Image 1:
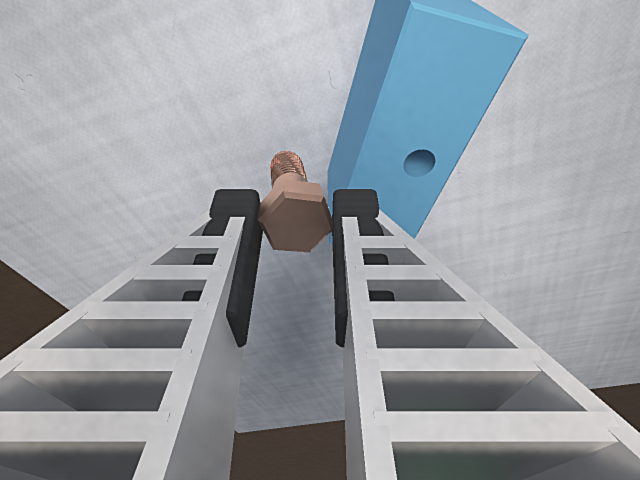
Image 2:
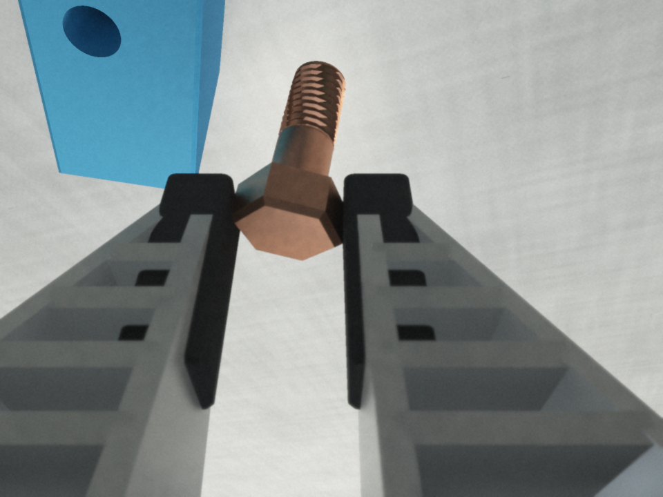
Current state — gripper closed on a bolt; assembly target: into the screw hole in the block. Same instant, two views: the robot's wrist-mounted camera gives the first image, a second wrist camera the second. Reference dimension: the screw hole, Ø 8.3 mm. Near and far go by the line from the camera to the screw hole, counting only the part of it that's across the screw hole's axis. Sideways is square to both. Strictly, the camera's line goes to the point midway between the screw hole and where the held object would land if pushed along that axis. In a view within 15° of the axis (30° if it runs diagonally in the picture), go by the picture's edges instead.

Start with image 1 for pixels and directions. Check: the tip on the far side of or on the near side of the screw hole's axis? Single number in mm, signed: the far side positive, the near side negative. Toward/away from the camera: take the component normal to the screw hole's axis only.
-10.0
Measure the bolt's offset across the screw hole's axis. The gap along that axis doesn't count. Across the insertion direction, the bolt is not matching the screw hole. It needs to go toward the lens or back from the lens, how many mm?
Back from the lens, 10.0 mm.
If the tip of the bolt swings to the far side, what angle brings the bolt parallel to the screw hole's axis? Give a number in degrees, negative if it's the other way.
-6
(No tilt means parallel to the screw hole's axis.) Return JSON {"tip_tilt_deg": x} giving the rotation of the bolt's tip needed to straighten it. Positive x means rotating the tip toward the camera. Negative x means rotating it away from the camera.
{"tip_tilt_deg": 6}
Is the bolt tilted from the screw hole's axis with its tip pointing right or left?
Left
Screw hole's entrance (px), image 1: [419, 163]
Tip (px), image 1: [286, 165]
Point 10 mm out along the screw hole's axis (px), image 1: [427, 185]
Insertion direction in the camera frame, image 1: [0.00, -0.68, 0.73]
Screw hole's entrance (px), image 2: [92, 32]
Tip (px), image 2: [320, 80]
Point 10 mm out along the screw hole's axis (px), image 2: [72, 71]
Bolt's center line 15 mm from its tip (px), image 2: [302, 159]
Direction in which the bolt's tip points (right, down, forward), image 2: [0.15, -0.86, 0.49]
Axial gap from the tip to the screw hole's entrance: 7.0 mm
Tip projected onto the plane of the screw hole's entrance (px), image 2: [320, 54]
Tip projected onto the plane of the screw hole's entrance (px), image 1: [288, 151]
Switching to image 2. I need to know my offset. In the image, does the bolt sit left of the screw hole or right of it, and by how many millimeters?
Right of it, 33.2 mm
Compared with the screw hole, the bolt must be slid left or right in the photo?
Left
